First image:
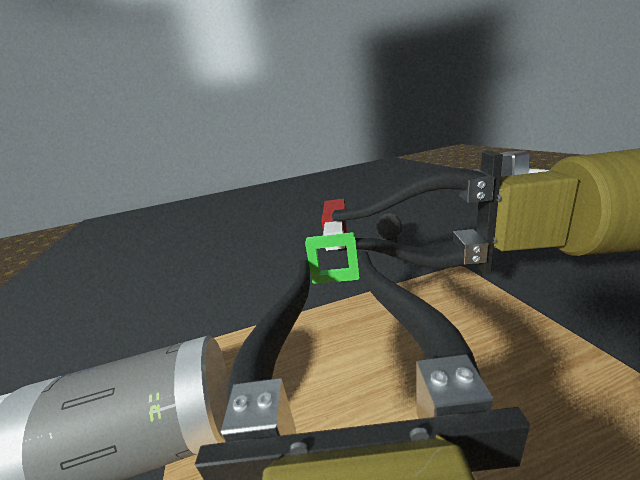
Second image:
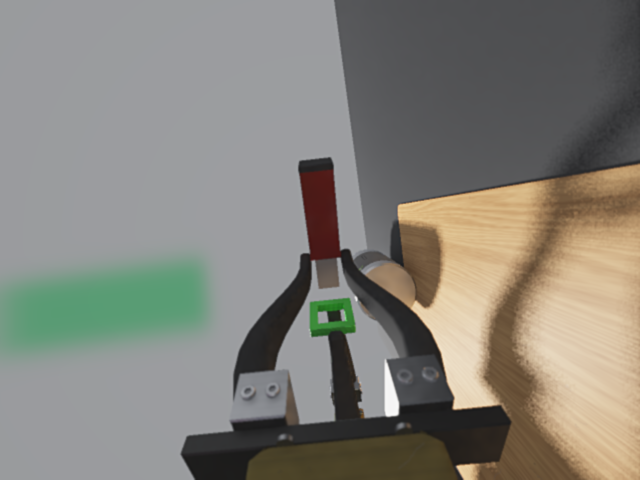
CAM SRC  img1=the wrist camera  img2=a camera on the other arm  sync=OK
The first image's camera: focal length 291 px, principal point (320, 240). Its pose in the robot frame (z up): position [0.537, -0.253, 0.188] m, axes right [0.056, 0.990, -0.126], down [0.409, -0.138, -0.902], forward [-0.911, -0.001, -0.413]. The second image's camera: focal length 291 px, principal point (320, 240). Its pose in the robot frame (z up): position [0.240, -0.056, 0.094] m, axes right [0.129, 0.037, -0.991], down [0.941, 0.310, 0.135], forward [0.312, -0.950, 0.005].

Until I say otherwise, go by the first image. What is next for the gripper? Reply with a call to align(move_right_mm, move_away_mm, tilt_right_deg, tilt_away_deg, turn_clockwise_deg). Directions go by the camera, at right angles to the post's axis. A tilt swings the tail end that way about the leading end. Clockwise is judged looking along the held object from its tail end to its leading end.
align(0.1, 0.6, 0, 0, 0)
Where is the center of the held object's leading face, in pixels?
(333, 256)
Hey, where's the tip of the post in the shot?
(333, 241)
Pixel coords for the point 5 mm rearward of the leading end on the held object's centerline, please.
(332, 259)
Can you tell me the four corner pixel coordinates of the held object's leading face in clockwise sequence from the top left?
(305, 237), (354, 232), (358, 274), (313, 278)
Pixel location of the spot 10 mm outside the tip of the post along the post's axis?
(333, 246)
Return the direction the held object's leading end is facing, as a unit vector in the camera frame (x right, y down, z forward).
[0.07, -0.41, 0.91]
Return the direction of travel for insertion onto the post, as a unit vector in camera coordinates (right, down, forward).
[0.06, -0.40, 0.91]
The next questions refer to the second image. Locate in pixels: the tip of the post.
(328, 282)
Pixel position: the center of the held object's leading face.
(331, 312)
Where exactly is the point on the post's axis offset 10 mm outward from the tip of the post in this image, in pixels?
(329, 293)
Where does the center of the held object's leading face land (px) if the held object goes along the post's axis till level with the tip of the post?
(327, 282)
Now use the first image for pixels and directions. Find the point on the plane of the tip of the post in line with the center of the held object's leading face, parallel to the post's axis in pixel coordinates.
(333, 240)
